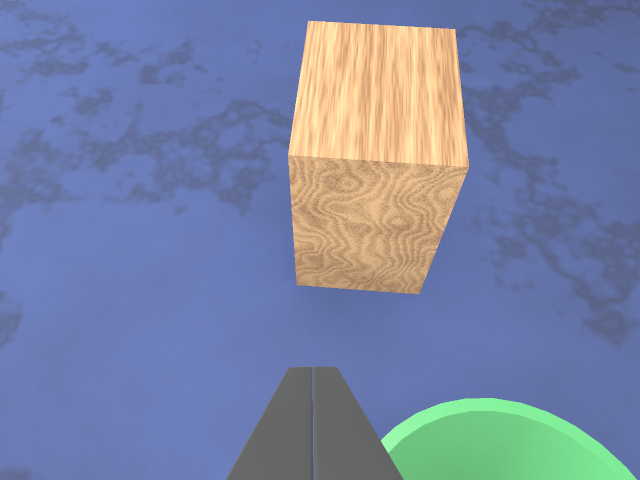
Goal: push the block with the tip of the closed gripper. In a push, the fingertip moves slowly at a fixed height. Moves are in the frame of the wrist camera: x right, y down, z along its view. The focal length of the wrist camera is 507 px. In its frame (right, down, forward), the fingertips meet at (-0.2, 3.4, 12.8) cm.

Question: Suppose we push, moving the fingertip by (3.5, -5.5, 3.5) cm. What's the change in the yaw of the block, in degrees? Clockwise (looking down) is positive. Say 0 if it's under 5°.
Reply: -24
